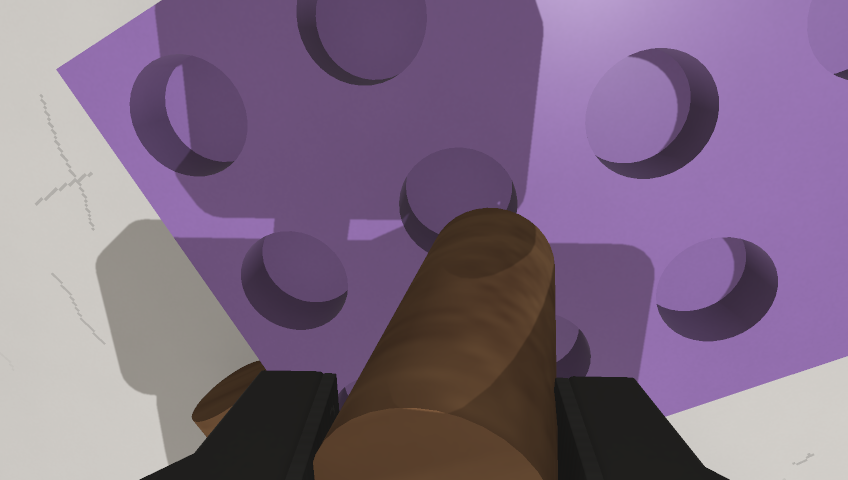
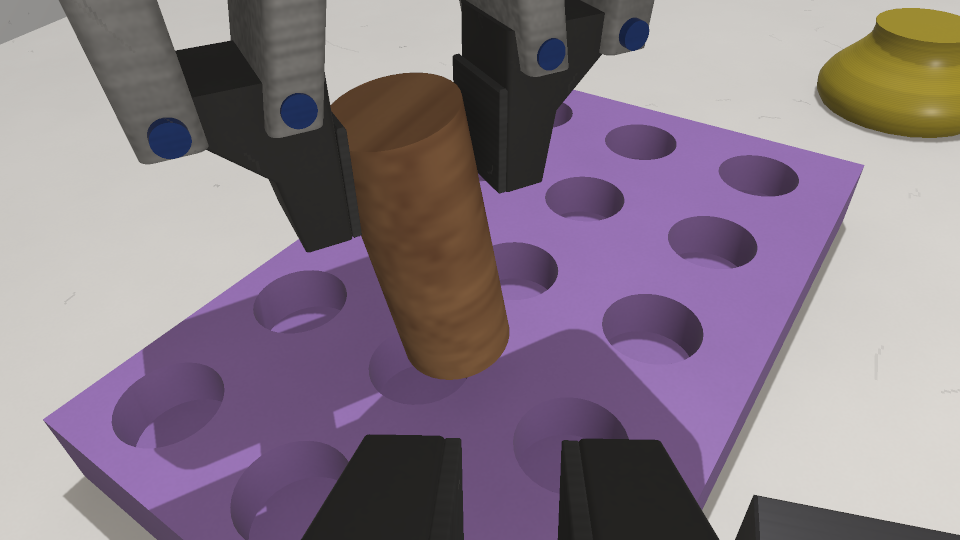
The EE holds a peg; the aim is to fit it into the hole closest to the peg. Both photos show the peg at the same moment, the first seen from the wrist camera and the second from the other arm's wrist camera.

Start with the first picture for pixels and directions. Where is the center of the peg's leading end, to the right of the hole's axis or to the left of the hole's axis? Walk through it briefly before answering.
Tip at [491, 266], hole at [457, 206]
Gap along the axis ≈ 12.3 mm
Pushed straight in, it lands at [488, 242]
Its miss has a component of 29.6 px to the right
Scale that way ≈ 5.04 px/mm
Offset = 29.6 / 5.04 = 5.9 mm
So: right

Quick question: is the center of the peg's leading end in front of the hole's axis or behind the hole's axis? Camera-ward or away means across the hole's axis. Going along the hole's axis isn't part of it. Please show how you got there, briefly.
The first picture: tip at [491, 266], hole at [457, 206]
The second picture: tip at [456, 336], hole at [420, 363]
Let g be the gap along the axis, d the offset away from the first picture's camera, and s the offset to the right in the first picture
s ≈ 5.9 mm
In the first picture it looks 10.6 mm out along the axis: 0.3 g + 0.95 d - 0.09 s = 10.6
In the second picture it looks 4.5 mm out along the axis: 0.67 g - 0.69 d + 0.27 s = 4.5
Solving: g = 12.4 mm, d = 7.8 mm
So: behind
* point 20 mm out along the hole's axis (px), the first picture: [455, 243]
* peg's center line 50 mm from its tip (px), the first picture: [438, 472]
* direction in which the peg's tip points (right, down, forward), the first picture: [0.22, -0.35, 0.91]
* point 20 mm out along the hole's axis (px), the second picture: [411, 298]
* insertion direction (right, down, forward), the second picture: [0.03, 0.76, 0.65]
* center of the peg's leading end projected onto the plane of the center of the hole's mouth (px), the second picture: [460, 374]

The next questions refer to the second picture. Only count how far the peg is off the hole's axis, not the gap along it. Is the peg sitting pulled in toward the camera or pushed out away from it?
Pulled in toward the camera, 4.8 mm.

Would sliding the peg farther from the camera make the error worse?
No
